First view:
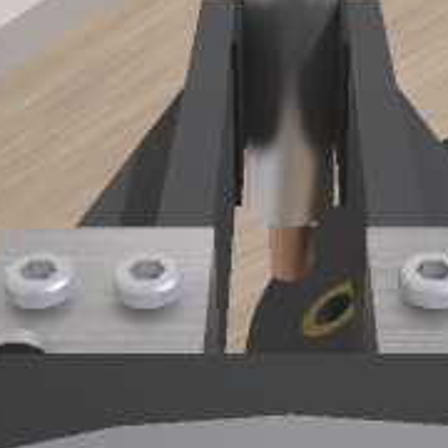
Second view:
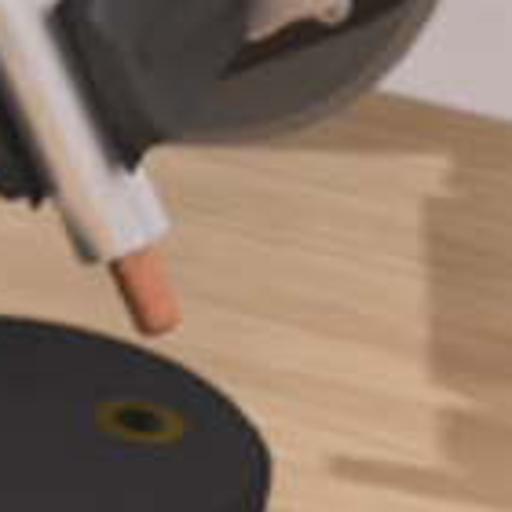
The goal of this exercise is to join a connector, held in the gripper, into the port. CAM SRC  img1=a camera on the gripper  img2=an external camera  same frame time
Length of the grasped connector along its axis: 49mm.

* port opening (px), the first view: (333, 309)
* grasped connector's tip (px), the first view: (290, 273)
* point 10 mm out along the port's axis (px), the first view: (291, 256)
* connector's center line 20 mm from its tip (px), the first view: (290, 140)
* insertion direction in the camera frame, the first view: [0.56, 0.77, 0.31]
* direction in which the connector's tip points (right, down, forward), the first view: [0.00, 0.89, 0.45]
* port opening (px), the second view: (140, 421)
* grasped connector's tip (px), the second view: (161, 329)
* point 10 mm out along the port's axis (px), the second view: (155, 342)
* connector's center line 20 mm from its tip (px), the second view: (91, 171)
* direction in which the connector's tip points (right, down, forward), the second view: [0.40, 0.89, 0.21]
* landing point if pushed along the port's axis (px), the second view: (147, 406)
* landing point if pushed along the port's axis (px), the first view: (332, 327)
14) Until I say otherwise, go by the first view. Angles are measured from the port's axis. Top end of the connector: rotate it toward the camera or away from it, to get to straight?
Away
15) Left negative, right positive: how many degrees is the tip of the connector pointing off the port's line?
-30.6°
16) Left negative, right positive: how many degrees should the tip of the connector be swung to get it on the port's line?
30.6°
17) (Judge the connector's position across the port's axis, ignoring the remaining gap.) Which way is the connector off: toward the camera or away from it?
Toward the camera, 4 mm.
